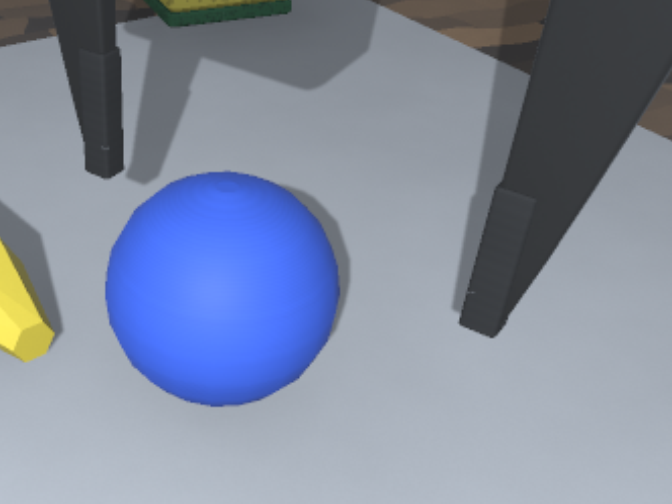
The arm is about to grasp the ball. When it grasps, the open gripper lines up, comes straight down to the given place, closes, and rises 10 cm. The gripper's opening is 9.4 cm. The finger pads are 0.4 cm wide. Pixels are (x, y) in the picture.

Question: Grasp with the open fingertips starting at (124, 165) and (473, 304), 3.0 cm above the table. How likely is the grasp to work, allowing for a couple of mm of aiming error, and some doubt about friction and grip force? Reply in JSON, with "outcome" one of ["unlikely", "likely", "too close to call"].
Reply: {"outcome": "unlikely"}
